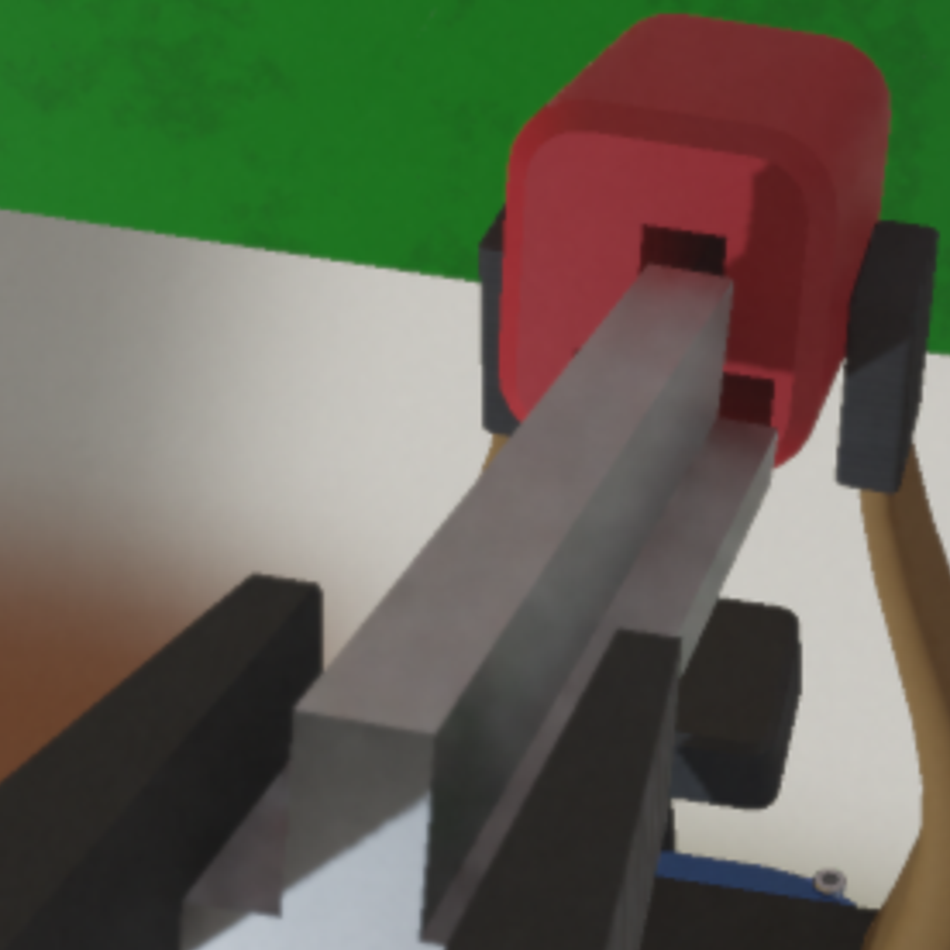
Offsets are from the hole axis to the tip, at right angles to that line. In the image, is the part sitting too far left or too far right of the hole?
Right
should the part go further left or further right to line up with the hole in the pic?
further left
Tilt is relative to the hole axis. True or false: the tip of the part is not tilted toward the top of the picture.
True
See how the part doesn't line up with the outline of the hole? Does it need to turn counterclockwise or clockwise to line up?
counterclockwise
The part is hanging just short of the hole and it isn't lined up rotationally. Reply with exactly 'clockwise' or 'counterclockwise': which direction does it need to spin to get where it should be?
counterclockwise
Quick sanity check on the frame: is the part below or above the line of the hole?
Below
